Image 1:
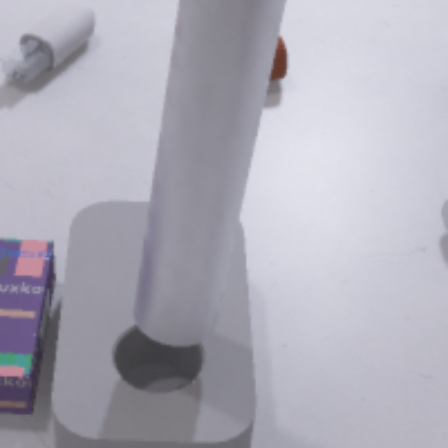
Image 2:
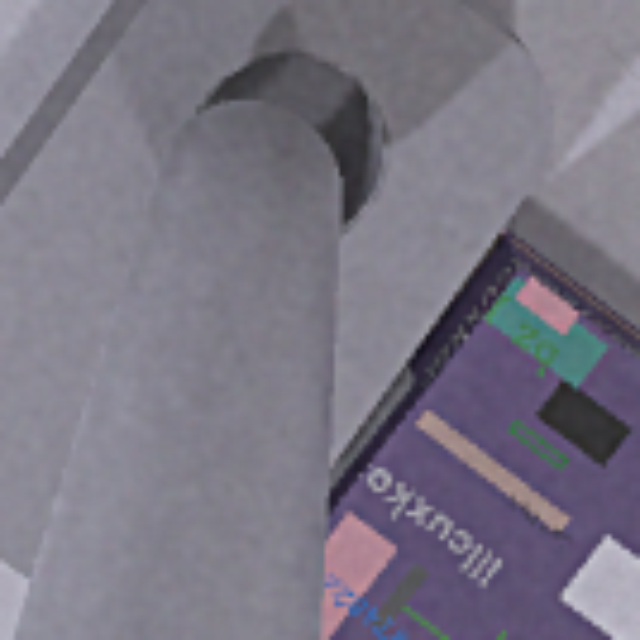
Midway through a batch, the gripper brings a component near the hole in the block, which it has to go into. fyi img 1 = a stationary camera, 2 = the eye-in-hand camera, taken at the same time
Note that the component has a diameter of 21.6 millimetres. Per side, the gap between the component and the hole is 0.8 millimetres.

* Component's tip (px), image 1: (174, 316)
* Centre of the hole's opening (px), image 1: (158, 356)
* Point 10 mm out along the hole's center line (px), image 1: (159, 330)
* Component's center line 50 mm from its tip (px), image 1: (203, 156)
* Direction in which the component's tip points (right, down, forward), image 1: [-0.09, 0.78, 0.61]
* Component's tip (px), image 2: (249, 192)
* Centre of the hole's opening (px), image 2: (289, 151)
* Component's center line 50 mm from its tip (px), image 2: (213, 394)
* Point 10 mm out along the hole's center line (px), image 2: (296, 180)
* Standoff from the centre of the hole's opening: 11 mm
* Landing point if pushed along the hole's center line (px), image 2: (243, 160)
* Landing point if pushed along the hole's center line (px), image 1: (173, 344)
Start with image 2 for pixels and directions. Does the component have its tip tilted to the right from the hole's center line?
Yes
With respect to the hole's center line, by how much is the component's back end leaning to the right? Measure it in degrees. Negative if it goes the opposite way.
-7
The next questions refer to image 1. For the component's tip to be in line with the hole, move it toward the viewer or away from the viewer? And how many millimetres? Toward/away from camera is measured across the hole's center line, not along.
Toward, 4 mm
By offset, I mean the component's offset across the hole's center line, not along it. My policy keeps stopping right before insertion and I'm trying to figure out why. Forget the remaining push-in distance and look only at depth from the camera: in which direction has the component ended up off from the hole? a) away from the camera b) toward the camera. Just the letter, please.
a
